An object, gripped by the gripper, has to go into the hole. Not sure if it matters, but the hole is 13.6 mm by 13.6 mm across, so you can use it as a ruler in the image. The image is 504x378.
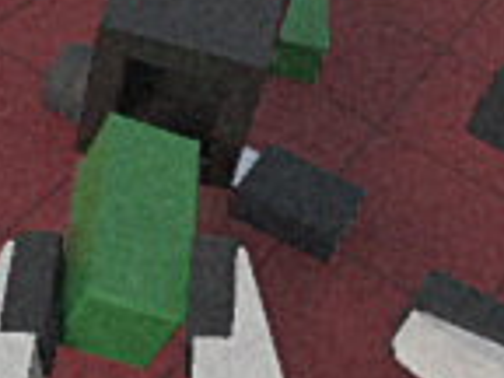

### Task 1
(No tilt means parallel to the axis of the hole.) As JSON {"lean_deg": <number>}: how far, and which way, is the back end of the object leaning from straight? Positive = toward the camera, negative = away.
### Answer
{"lean_deg": -5}
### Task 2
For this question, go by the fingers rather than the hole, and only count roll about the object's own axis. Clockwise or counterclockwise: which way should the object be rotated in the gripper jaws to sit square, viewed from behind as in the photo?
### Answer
Counterclockwise
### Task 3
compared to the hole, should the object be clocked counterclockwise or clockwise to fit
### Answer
counterclockwise
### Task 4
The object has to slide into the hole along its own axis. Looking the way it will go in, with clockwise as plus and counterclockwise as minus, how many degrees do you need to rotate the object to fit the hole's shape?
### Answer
-13°
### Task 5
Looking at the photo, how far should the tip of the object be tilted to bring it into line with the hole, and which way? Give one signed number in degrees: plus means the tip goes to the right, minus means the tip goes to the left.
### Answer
7°
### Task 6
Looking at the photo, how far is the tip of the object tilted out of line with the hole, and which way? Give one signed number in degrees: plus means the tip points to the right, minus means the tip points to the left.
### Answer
-7°
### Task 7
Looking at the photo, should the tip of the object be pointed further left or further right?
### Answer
It should be pointed further right.
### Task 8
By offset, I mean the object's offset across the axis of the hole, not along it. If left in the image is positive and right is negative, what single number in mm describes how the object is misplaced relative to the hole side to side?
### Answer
+2.4 mm
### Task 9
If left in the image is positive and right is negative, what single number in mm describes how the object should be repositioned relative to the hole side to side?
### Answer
-2.4 mm
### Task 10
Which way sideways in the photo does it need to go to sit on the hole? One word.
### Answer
right
